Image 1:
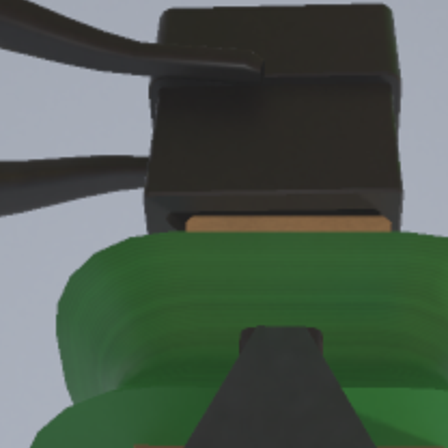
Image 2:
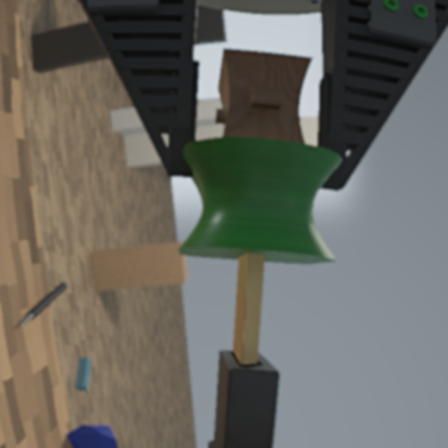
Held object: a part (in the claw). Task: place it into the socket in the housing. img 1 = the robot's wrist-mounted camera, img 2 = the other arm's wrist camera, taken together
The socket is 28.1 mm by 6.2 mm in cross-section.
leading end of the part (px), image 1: (288, 230)
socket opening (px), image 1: (273, 230)
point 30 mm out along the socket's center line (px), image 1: (270, 385)
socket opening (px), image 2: (246, 359)
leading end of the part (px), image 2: (245, 357)
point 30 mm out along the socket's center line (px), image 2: (254, 240)
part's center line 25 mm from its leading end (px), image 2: (251, 260)
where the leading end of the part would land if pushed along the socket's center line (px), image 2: (245, 357)
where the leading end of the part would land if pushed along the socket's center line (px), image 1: (288, 229)

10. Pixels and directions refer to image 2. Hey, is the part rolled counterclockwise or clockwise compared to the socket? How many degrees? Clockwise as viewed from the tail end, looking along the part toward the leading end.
clockwise, 1 degree

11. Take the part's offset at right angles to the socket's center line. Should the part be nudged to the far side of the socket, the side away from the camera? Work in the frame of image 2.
No

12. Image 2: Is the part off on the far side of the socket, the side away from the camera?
Yes

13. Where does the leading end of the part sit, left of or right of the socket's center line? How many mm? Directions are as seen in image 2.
left, 0.4 mm

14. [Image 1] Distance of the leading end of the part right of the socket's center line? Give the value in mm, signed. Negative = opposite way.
2.0
